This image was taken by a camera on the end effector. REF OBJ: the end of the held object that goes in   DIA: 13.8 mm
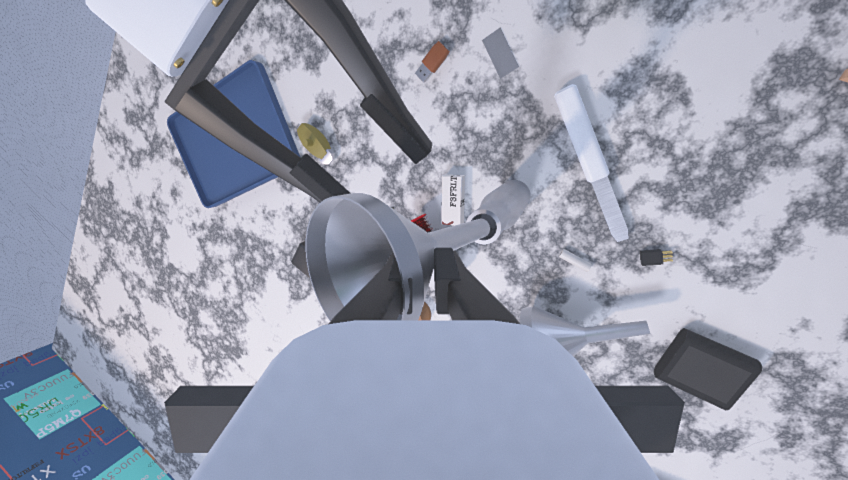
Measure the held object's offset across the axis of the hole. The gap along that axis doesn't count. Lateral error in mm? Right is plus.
1.2 mm
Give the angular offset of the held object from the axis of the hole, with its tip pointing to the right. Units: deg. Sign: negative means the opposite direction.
21
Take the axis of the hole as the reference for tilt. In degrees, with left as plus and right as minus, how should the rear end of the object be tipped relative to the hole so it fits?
-21°
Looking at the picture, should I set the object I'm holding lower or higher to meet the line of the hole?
lower
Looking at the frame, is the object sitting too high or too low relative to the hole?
Too high
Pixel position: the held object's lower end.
(481, 227)
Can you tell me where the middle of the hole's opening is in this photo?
(483, 227)
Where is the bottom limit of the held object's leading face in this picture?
(481, 236)
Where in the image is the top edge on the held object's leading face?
(482, 218)
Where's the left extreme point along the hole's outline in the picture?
(469, 225)
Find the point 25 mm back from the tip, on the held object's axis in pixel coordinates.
(456, 236)
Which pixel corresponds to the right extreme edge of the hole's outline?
(496, 228)
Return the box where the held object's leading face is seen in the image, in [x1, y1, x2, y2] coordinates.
[474, 218, 489, 236]
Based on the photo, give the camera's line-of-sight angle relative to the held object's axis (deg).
36
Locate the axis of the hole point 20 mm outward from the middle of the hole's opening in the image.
(475, 234)
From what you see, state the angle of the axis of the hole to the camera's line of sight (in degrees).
18
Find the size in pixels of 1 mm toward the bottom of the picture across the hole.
1.6
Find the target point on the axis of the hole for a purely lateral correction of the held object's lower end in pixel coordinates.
(479, 230)
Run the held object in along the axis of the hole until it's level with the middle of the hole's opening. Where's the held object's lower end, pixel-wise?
(485, 224)
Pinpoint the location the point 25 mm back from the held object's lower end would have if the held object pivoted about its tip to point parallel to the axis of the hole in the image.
(471, 238)
